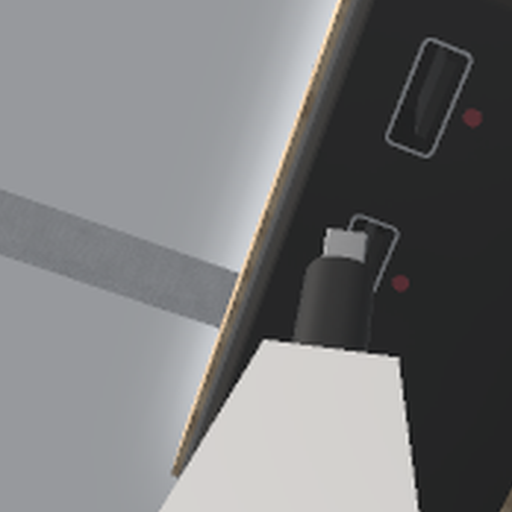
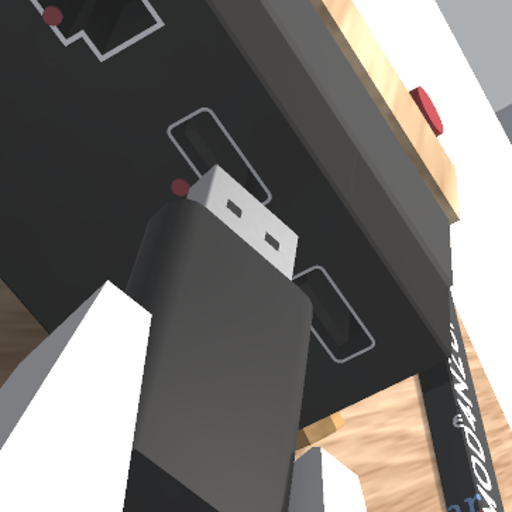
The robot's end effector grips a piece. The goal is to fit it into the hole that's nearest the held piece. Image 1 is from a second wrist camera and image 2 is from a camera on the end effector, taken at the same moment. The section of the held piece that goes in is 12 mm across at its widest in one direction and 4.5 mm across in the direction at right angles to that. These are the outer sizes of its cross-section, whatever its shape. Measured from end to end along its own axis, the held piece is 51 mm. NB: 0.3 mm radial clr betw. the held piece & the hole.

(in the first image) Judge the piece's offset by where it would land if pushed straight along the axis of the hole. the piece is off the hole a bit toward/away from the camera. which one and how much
toward, 3 mm

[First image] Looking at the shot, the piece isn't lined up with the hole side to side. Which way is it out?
Left

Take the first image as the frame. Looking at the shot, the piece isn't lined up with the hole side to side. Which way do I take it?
Right

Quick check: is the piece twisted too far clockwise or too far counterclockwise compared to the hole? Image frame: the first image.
counterclockwise

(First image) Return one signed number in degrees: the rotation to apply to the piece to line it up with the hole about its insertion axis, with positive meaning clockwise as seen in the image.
14

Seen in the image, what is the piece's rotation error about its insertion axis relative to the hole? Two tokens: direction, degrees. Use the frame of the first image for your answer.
anticlockwise 14
